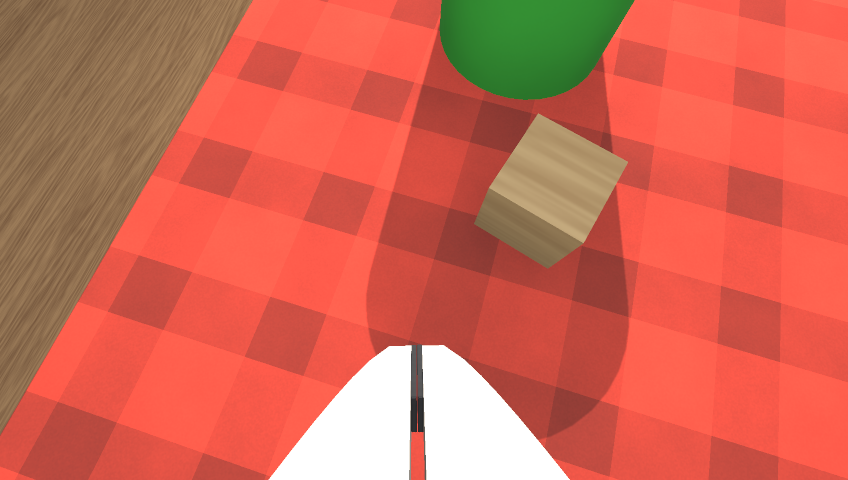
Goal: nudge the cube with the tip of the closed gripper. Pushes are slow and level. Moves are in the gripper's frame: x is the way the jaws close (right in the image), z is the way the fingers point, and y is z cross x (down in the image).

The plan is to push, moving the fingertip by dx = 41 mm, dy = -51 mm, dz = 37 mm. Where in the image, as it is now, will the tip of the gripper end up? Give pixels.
(537, 161)

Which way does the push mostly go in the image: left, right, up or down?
up

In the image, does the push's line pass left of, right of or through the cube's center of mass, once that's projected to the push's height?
Left of it

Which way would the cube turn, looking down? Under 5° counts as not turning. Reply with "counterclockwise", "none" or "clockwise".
clockwise
